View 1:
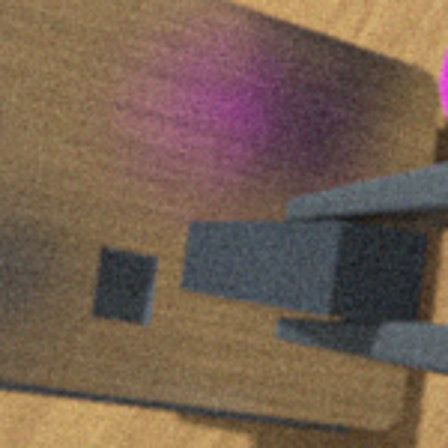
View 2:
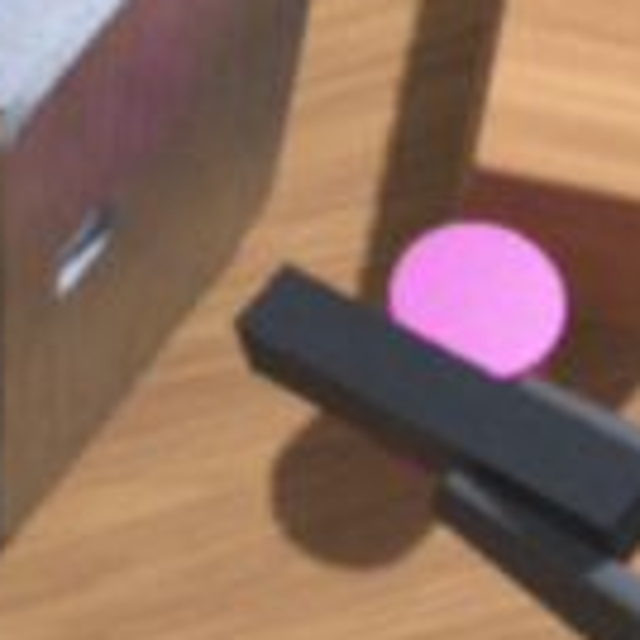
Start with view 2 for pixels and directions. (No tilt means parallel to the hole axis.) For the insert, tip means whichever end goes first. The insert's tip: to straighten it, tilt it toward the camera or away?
Toward, by 19°.

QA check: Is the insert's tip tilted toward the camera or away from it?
The tip is tilted 19° away from the camera.

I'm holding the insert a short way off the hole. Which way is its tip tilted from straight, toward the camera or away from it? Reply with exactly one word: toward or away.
away

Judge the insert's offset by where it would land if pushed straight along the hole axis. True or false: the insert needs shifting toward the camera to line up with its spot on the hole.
True

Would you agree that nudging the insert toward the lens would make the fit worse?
No

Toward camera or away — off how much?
1.7 mm away from the camera.

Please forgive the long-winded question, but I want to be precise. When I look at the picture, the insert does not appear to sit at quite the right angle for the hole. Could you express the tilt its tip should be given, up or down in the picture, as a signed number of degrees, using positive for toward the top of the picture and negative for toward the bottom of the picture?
+3°

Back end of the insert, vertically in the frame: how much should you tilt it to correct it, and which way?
3°, down

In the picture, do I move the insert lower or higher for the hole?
Move it lower in the picture.

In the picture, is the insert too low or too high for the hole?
It's too high in the picture.

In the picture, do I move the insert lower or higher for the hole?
Move it lower in the picture.
